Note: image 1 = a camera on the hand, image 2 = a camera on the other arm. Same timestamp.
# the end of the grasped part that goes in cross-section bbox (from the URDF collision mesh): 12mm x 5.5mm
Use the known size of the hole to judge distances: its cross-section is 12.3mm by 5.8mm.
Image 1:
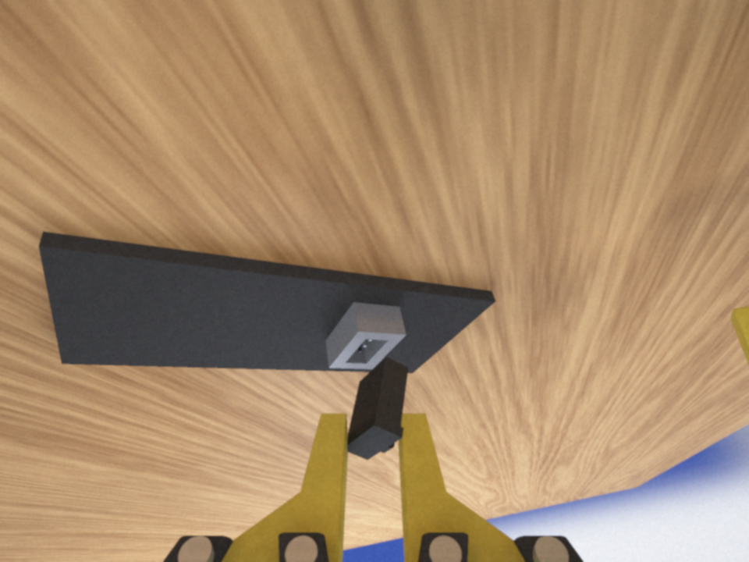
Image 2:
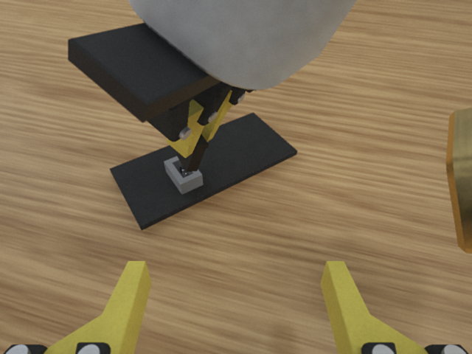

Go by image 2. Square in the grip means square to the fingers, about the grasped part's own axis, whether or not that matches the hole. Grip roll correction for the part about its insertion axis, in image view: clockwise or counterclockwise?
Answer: counterclockwise
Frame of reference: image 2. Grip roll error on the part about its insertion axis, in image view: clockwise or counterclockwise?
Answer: clockwise
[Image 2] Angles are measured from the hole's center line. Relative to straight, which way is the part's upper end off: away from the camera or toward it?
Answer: Its upper end is off away from the camera.
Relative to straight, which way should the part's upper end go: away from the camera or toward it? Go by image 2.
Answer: Its upper end should go toward the camera.
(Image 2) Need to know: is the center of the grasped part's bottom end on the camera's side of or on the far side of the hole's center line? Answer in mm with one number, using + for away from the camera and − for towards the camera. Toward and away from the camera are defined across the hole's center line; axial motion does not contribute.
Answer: -6
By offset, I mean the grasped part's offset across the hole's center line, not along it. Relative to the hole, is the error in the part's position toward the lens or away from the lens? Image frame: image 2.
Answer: Toward the lens
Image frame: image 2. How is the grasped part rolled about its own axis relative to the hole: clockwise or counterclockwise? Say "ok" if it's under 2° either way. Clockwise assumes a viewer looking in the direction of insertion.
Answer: clockwise
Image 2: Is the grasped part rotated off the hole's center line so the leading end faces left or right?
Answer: left
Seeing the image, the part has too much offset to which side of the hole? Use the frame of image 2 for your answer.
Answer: The right
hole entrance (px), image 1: (366, 352)
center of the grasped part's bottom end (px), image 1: (383, 373)
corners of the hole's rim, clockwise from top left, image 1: (365, 338), (388, 340), (366, 363), (345, 362)
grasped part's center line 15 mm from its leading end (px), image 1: (371, 437)
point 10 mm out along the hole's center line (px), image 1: (373, 392)
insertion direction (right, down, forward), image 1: [-0.17, -0.83, 0.54]
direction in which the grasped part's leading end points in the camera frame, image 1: [0.16, -0.70, 0.70]
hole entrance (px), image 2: (182, 167)
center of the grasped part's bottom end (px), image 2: (186, 163)
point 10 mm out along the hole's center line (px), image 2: (180, 153)
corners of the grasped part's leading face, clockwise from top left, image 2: (176, 155), (186, 155), (196, 171), (186, 172)
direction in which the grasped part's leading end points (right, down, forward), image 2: [-0.36, 0.74, 0.57]
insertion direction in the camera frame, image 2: [-0.02, 0.67, 0.74]
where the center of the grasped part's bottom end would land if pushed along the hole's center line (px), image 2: (188, 175)
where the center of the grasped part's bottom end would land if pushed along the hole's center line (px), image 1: (376, 340)
